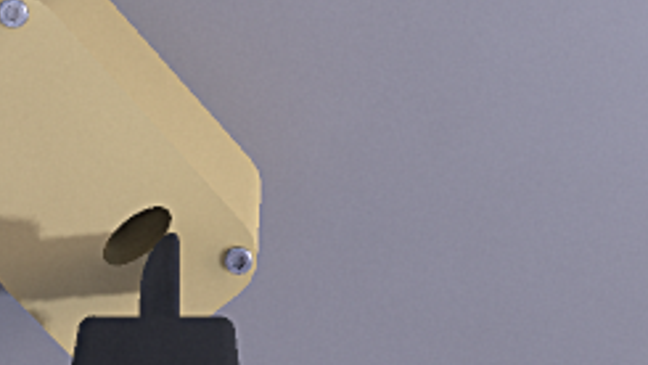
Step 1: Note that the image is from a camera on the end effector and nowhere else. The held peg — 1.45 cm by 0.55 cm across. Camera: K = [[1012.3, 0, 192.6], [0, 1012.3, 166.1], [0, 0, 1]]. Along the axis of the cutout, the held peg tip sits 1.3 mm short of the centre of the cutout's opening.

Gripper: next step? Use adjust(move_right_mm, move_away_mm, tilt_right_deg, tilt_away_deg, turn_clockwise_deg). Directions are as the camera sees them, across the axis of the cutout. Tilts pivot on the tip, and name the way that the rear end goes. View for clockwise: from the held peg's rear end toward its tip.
adjust(-5.9, -3.2, -6, -1, 25)
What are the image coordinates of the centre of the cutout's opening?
[136, 236]
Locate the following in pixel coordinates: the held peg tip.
[160, 262]
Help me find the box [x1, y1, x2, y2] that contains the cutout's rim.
[103, 206, 171, 265]
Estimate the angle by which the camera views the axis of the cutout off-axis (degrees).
21.9°
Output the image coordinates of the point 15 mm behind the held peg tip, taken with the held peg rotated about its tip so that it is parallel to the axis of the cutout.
[150, 294]
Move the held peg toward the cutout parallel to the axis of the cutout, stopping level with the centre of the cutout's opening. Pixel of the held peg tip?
[160, 260]
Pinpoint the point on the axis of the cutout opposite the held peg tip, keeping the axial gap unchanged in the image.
[136, 238]
